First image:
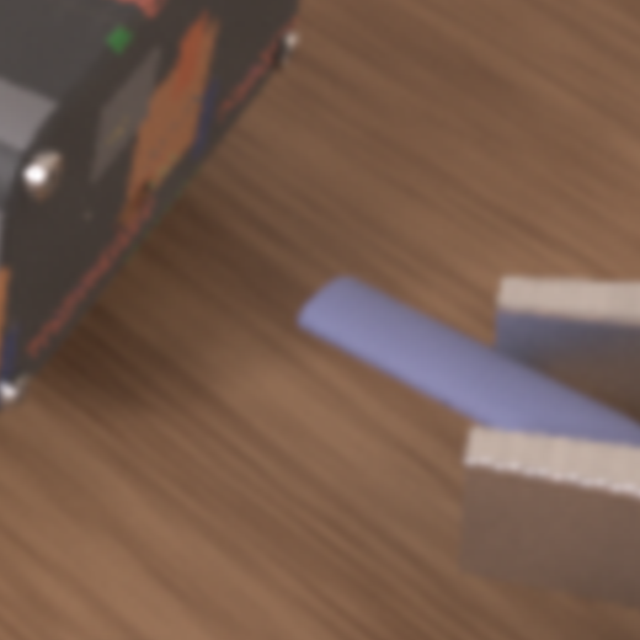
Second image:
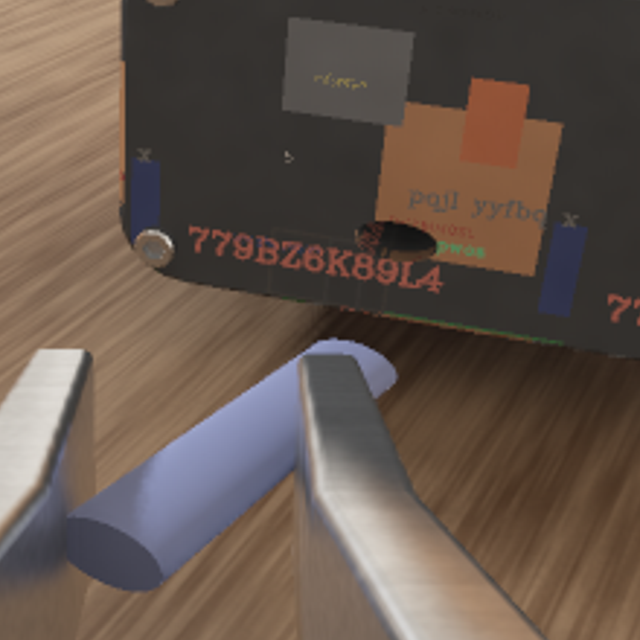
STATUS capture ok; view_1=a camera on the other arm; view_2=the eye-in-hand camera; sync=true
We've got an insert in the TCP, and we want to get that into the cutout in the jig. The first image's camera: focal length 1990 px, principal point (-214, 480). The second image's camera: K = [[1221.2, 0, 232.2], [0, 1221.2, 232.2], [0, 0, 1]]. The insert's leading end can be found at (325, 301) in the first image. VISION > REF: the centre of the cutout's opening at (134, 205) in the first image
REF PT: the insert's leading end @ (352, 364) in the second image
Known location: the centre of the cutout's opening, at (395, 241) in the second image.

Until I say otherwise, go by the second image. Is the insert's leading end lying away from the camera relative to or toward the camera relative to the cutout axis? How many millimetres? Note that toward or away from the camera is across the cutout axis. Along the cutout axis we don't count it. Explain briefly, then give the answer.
The second image: tip at (352, 364), cutout at (395, 241)
The first image: tip at (325, 301), cutout at (134, 205)
Let g be the gap along the axis, d the offset away from the second image's camera, and s the offset to the right in the second image
s ≈ -0.7 mm
In the second image it looks 13.4 mm out along the axis: 0.47 g + 0.88 d = 13.4
In the first image it looks 25.5 mm out along the axis: 0.97 g + 0.15 d + 0.21 s = 25.5
Solving: g = 26.3 mm, d = 1.2 mm
=> away, 1.2 mm
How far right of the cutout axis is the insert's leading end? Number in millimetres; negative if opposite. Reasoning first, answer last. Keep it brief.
Tip at (352, 364), cutout at (395, 241)
Gap along the axis ≈ 26.3 mm
Pushed straight in, it lands at (387, 248)
Its miss has a component of 6.1 px left
Scale that way ≈ 8.32 px/mm
Offset = 6.1 / 8.32 = 0.7 mm
=> -0.7
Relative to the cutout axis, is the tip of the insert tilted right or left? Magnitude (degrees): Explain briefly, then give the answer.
Tip at (352, 364)
30 mm back along its center line: (205, 477)
If it were straight, that would be at (293, 561)
The difference has a component of 108.3 px left
At about 12.25 px/mm, that's 108.3 / 12.25 = 8.8 mm
Its rear end leans asin(8.8 / 30) = 17° that way, so its tip points right
=> right, 17°
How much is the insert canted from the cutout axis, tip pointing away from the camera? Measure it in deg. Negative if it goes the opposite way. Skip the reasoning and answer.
8
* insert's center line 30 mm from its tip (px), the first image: (543, 415)
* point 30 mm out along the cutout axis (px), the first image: (359, 302)
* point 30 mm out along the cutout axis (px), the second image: (356, 376)
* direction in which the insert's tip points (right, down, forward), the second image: [0.49, -0.22, 0.85]
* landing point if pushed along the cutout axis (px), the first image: (129, 216)
